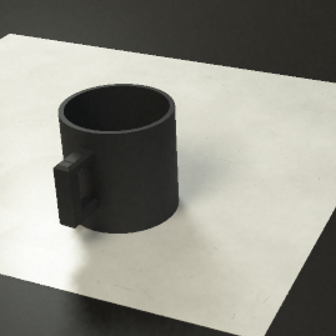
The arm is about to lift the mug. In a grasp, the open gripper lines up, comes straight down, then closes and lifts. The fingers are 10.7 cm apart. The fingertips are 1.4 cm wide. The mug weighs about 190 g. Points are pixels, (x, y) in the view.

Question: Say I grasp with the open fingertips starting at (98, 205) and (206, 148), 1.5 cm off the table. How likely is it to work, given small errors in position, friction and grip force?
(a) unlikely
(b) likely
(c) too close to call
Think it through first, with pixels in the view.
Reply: Way in: a finger hits the mug at (85, 130).
Answer: a
